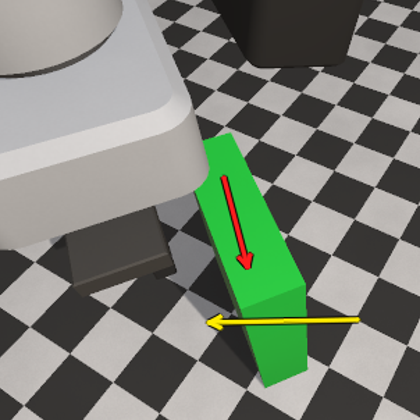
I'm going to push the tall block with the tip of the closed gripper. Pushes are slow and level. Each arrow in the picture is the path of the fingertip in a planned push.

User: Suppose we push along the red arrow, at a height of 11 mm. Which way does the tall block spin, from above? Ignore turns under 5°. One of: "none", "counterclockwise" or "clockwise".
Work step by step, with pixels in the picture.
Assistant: The push goes from [223, 177] to [247, 266].
In the picture, it goes mostly down.
The center of mass is at [249, 269]. Projected to the push's height, it's at [256, 301].
The push's line passes through the center of mass.
Pushing down, through the center of mass, slides it with almost no turn.
Answer: none
